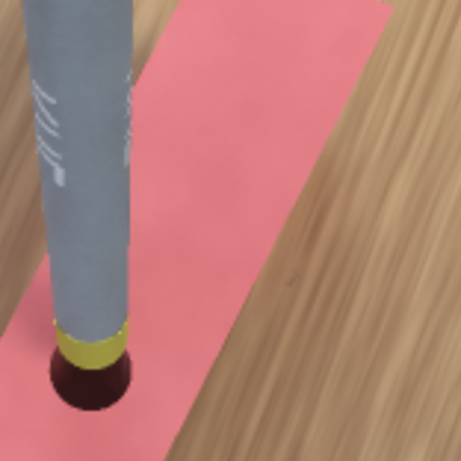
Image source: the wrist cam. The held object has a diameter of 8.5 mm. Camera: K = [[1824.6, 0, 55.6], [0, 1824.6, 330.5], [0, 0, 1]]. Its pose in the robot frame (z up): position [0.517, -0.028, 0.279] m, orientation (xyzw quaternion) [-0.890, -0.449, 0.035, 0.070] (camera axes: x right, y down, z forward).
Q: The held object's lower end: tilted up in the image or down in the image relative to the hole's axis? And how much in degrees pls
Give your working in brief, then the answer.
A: Lower end at [92, 338]
50 mm back along its center line: [85, 169]
If it were straight, that would be at [103, 255]
The difference has a component of 87.4 px up in the image
At about 10.58 px/mm, that's 87.4 / 10.58 = 8.3 mm
Its rear end leans asin(8.3 / 50) = 10° that way, so its lower end points down in the image
Answer: Down, 10°
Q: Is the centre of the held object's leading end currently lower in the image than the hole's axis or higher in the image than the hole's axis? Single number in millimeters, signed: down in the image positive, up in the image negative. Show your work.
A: Lower end at [92, 338], hole at [90, 370]
Gap along the axis ≈ 5.3 mm
Pushed straight in, it lands at [91, 344]
Its miss has a component of 25.4 px up in the image
Scale that way ≈ 8.14 px/mm
Offset = 25.4 / 8.14 = 3.1 mm
Answer: -3.1
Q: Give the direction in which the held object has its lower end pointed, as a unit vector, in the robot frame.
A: [0.15, -0.07, -0.99]
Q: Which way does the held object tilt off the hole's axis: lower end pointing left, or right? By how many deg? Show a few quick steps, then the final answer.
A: Lower end at [92, 338]
50 mm back along its center line: [85, 169]
If it were straight, that would be at [103, 255]
The difference has a component of 17.5 px left
At about 10.82 px/mm, that's 17.5 / 10.82 = 1.6 mm
Its rear end leans asin(1.6 / 50) = 2° that way, so its lower end points right
Answer: Right, 2°
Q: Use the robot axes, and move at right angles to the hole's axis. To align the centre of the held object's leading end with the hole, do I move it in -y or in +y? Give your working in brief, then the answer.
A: Move right ≈ -0.1 mm, along [0.59, 0.80, 0.00]
Move down in the image ≈ 3.1 mm, along [0.80, -0.59, 0.00]
y: -0.1 × 0.8 + 3.1 × -0.59 = -1.9 mm
Answer: -y
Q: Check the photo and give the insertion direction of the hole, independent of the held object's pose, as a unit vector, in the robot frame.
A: [0.00, 0.00, -1.00]
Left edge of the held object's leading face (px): [65, 338]
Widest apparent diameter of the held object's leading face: 54 px
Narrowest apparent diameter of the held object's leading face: 51 px
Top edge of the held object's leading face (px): [92, 312]
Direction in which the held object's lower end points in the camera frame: [0.03, 0.32, 0.95]
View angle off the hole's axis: 8°
